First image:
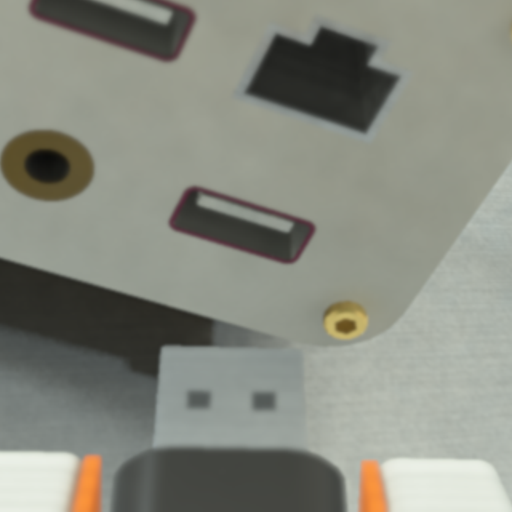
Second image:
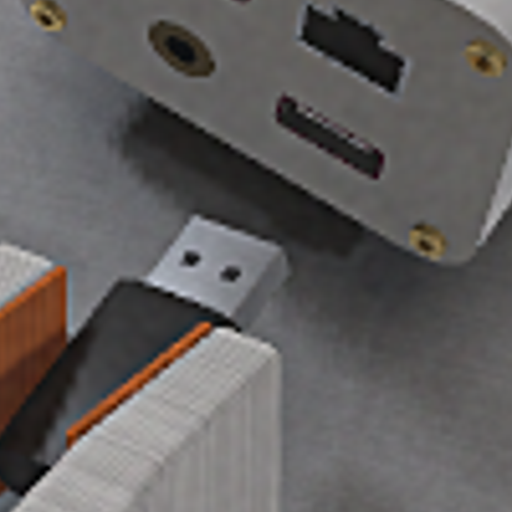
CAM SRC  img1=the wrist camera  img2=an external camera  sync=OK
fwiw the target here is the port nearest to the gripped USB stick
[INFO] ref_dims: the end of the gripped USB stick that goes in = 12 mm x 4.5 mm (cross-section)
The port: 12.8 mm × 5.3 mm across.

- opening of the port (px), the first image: (242, 225)
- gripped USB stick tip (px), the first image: (231, 363)
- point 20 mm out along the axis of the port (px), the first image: (240, 391)
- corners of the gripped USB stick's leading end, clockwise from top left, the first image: (161, 344), (303, 347), (300, 382), (162, 379)
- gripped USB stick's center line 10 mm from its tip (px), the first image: (229, 463)
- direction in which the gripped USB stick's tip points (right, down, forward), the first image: [-0.01, -0.57, 0.82]
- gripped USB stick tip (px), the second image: (242, 242)
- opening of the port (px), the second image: (329, 137)
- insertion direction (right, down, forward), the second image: [0.57, -0.70, 0.43]
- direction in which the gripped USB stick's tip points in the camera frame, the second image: [0.57, -0.70, 0.43]
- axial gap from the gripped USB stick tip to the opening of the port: 1.72 cm
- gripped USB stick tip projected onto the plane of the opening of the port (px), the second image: (323, 134)
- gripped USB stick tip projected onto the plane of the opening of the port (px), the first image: (234, 224)

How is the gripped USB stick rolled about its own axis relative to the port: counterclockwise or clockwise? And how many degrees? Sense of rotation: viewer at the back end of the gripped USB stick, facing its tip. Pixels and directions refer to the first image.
counterclockwise, 21°

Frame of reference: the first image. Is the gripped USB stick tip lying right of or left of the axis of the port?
left

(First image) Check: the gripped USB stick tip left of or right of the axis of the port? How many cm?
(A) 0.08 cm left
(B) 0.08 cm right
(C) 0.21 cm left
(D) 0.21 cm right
A

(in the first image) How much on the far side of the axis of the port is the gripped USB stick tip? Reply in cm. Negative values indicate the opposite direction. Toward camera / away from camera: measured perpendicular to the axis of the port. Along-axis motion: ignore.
-0.02

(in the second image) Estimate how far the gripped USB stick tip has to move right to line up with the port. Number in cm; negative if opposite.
0.07

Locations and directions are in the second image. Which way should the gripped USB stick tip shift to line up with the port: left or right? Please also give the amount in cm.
right, 0.07 cm
